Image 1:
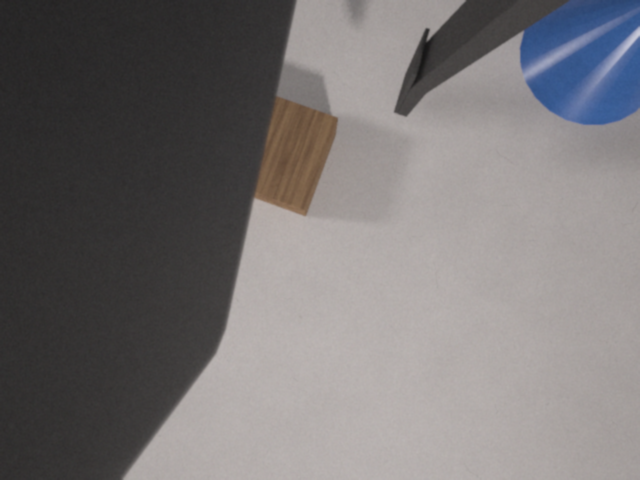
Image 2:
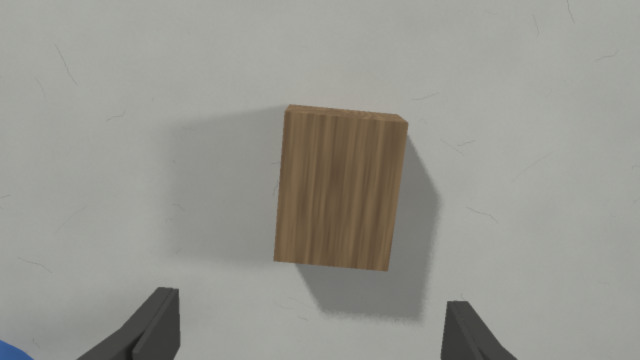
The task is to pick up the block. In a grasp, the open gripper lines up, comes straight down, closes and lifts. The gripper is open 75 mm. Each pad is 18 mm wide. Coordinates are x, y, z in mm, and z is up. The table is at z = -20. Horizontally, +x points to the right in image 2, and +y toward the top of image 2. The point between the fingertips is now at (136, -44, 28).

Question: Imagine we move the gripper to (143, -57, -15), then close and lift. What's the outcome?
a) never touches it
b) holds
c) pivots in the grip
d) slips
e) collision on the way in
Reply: a

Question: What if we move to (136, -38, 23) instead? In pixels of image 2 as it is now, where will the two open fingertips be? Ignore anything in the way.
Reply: (183, 290) and (440, 302)

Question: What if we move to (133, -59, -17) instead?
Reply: (208, 290) and (404, 299)

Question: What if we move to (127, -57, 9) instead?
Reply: (170, 320) and (397, 331)

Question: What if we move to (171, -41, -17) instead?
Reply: (308, 248) and (509, 257)
